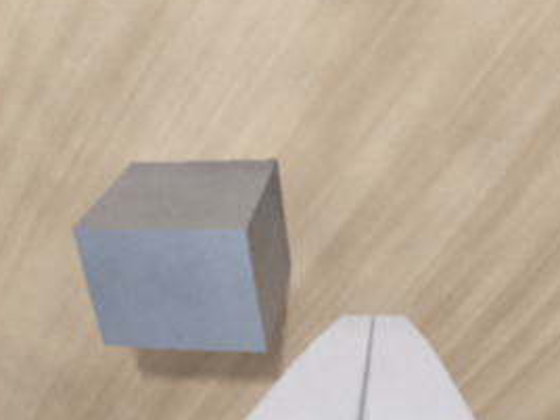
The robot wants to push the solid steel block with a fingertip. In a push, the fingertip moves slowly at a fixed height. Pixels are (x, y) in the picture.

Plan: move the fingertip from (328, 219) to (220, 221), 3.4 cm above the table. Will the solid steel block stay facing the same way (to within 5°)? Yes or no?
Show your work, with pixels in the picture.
In the picture, it goes mostly left.
The center of mass is at (191, 250). Projected to the push's height, it's at (181, 269).
The push's line passes above the center of mass.
Pushing left, above the center of mass, turns it counterclockwise.
Answer: No
